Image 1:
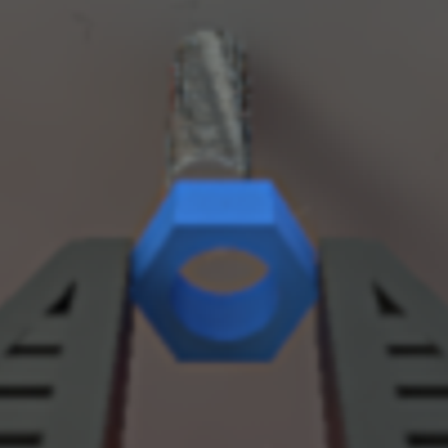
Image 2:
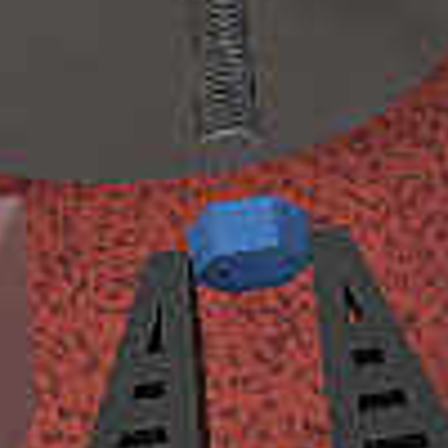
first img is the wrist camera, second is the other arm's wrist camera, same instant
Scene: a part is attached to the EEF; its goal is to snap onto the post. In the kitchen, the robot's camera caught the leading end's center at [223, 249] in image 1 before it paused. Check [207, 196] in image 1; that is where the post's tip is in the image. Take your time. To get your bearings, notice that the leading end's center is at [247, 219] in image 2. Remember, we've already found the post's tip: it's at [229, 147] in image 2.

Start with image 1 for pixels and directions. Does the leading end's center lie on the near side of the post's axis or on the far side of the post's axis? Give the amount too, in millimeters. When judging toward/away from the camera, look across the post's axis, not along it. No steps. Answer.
0 mm
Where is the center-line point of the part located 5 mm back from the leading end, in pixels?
[224, 282]
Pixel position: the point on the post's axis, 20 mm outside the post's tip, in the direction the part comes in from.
[204, 315]
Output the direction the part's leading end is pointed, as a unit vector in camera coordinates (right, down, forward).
[-0.01, -0.53, 0.85]
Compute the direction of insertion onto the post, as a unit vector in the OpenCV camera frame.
[0.00, -0.50, 0.87]
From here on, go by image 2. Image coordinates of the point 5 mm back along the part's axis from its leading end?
[251, 256]
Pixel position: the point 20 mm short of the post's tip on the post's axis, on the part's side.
[242, 293]
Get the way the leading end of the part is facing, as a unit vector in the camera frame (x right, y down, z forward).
[-0.17, -0.85, 0.50]
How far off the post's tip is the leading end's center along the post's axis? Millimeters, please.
10 mm
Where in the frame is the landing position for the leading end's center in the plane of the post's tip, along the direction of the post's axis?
[240, 144]
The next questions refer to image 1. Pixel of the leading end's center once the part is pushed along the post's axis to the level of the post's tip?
[223, 192]
